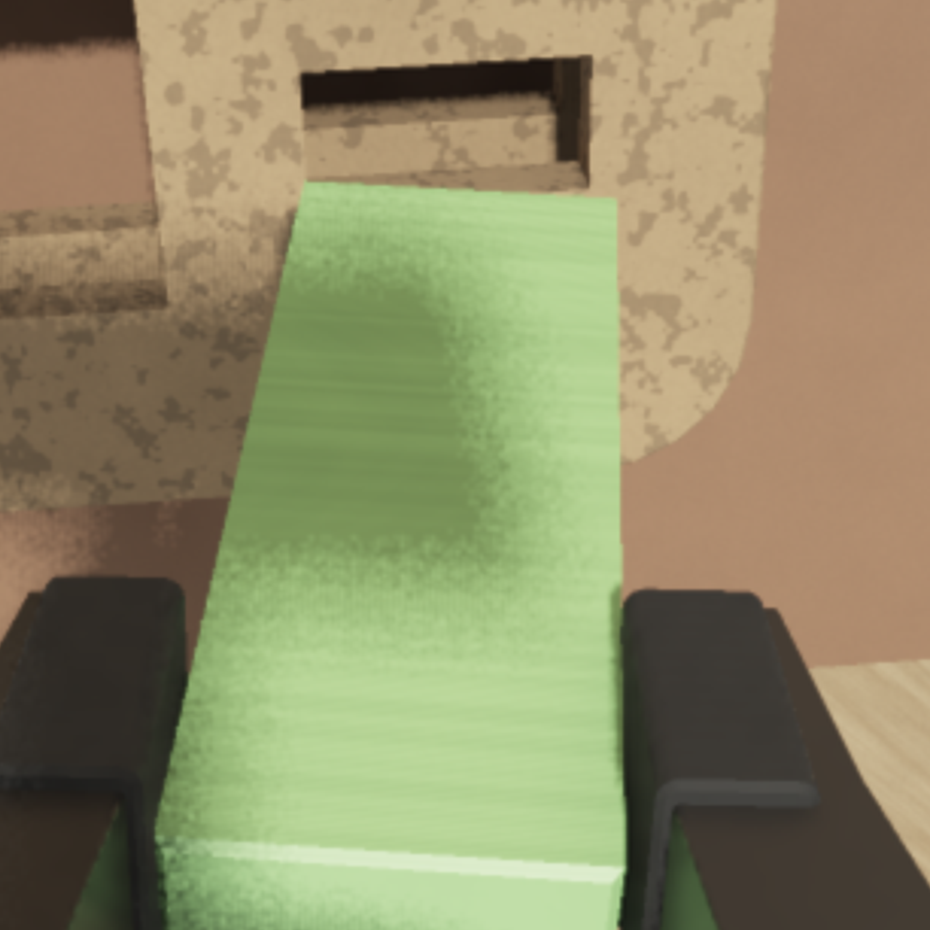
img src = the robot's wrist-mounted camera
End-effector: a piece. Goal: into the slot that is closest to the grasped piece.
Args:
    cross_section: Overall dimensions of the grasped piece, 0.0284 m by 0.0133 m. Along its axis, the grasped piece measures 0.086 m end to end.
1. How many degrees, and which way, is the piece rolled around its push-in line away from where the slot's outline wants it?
3.1° clockwise.
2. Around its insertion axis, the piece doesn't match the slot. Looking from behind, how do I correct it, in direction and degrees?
Counter-clockwise by 3.1°
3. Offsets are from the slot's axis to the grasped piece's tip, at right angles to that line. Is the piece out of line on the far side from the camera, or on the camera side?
On the far side from the camera, 2 mm.
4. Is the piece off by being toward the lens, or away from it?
Away from the lens, 2 mm.
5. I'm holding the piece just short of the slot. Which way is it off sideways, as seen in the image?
Left.
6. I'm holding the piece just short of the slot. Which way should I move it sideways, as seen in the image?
Right.
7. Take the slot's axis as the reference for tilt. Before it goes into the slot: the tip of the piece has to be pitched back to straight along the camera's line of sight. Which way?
Away from the lens
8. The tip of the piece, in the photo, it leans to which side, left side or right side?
right
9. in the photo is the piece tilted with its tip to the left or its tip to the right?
right
